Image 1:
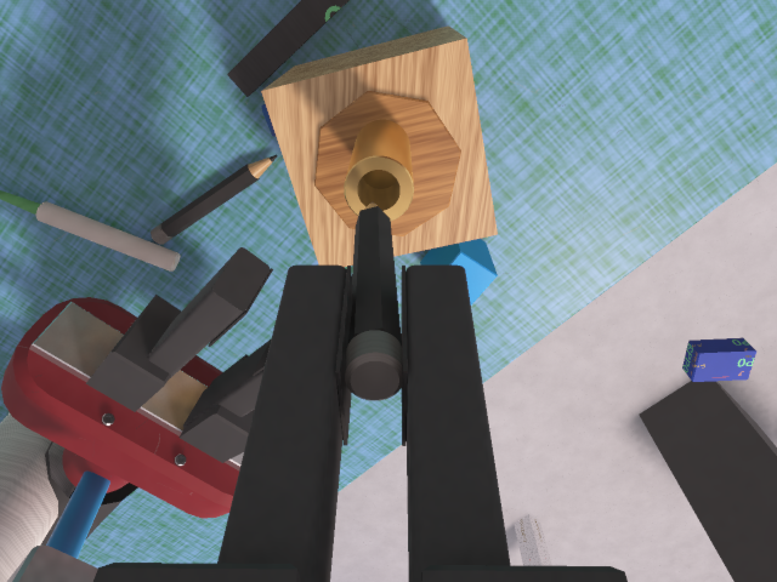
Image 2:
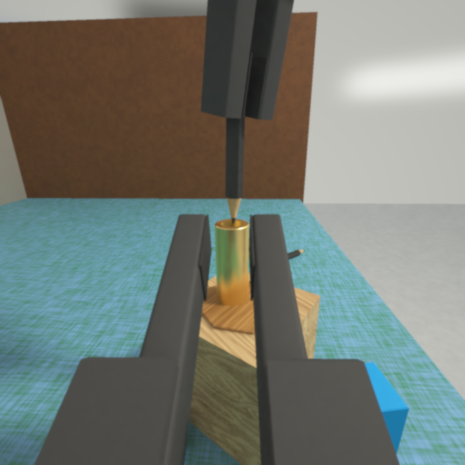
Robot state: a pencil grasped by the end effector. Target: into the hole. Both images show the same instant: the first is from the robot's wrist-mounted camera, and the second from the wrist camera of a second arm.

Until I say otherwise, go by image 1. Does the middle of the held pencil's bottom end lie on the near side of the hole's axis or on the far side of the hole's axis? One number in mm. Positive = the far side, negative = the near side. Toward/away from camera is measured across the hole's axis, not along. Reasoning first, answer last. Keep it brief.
Image 1: leading end at (372,203), hole at (378,190)
Image 2: leading end at (233,223), hole at (231,223)
Let g be the gap along the axis, d the offset away from image 1's camera, and s the offset to the right in image 1
s ≈ -1.5 mm
In image 1 it looks 4.0 mm out along the axis: 0.32 g + 0.95 d + 0.01 s = 4.0
In image 2 it looks -0.1 mm out along the axis: 0.95 g - 0.25 d + 0.17 s = -0.1
Solving: g = 1.2 mm, d = 3.8 mm
Answer: 3.8
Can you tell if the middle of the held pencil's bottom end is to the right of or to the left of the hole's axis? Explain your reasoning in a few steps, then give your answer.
Leading end at (372,203), hole at (378,190)
Gap along the axis ≈ 1.2 mm
Pushed straight in, it lands at (372,202)
Its miss has a component of 5.0 px left
Scale that way ≈ 3.26 px/mm
Offset = 5.0 / 3.26 = 1.5 mm
Answer: Left
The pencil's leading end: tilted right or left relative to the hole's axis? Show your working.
Leading end at (372,203)
50 mm back along its center line: (373,277)
If it were straight, that would be at (364,278)
The difference has a component of 9.3 px right
At about 4.41 px/mm, that's 9.3 / 4.41 = 2.1 mm
Its tail end leans asin(2.1 / 50) = 2° that way, so its leading end points left
Answer: Left
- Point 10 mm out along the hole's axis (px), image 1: (377,201)
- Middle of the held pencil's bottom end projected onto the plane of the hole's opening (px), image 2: (233,225)
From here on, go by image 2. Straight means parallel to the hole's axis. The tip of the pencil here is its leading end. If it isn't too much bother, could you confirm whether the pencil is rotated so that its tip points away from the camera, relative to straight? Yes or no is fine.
No
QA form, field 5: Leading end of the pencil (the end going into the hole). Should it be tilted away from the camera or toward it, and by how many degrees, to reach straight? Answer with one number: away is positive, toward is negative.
2°
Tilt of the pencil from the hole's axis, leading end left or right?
Left
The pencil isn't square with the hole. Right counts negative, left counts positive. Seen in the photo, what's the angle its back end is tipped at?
-2°
